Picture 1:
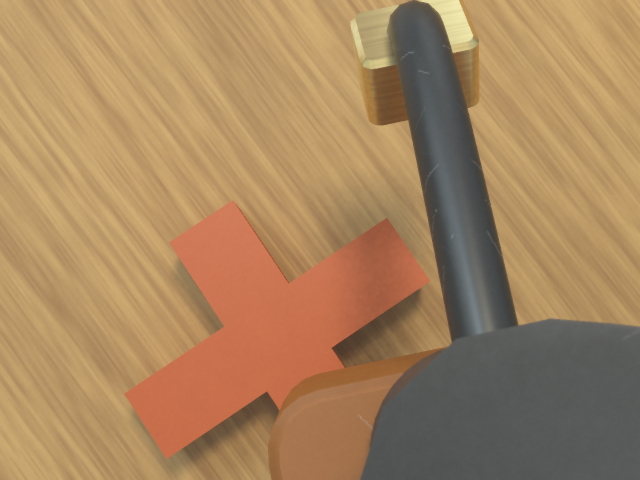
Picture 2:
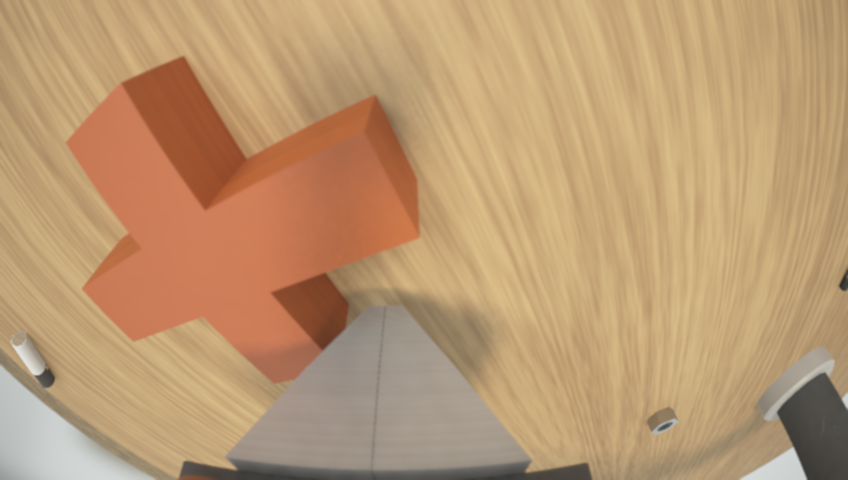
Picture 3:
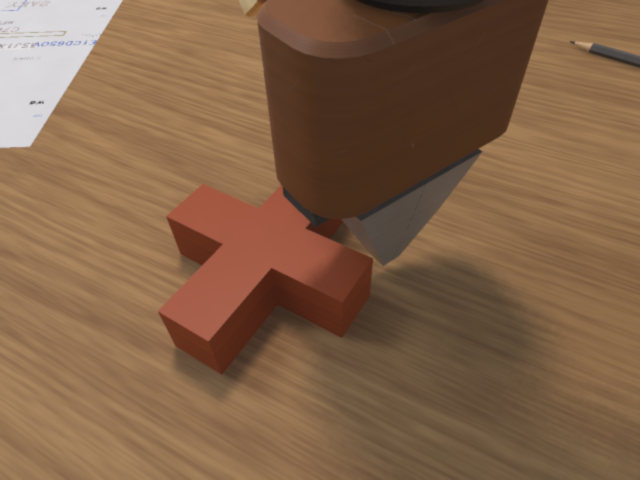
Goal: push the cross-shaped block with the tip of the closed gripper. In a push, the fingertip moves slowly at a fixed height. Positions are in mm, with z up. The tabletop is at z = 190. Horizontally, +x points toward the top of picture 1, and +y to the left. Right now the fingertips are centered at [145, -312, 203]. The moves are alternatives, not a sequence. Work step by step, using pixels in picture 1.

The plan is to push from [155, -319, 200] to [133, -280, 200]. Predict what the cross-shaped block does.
Center of mass: [279, 335]
Path: [437, 372] to [334, 431]
Looking along the push, its line passes 41 mm left of the center of mass.
Pushing on the left turns it clockwise.
Answer: It slides, and turns clockwise by about 25° (seen from above).

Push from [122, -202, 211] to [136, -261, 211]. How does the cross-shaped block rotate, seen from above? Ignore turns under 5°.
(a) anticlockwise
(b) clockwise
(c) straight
Center of mass: [279, 335]
Path: [118, 466] to [281, 426]
Looking along the push, its line passes 32 mm right of the center of mass.
Pushing on the right turns it counterclockwise.
Answer: a

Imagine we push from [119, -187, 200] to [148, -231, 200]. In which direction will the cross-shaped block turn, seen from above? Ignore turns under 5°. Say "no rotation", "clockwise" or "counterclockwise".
Center of mass: [279, 335]
Path: [84, 469] to [204, 388]
Looking along the push, its line passes 1 mm right of the center of mass.
That leaves almost no lever to turn it.
Answer: no rotation

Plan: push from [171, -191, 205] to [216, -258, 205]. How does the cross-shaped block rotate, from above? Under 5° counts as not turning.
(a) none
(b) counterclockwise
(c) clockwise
Center of mass: [279, 335]
Path: [95, 329] to [276, 208]
Looking along the push, its line passes 40 mm left of the center of mass.
Pushing on the left turns it clockwise.
Answer: c

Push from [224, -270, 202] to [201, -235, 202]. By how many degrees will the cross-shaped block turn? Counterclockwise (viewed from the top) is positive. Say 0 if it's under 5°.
Center of mass: [279, 335]
Path: [307, 188] to [215, 250]
Looking along the push, its line passes 41 mm right of the center of mass.
Pushing on the right turns it counterclockwise.
Answer: 27
